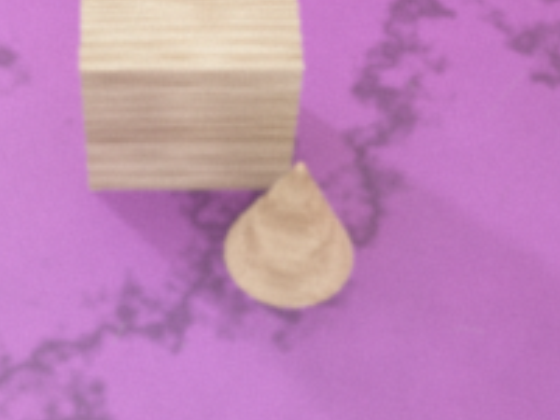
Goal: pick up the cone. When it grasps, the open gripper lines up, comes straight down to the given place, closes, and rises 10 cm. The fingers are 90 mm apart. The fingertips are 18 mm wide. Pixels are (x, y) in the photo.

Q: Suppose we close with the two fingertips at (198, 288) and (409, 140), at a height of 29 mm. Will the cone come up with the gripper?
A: Yes
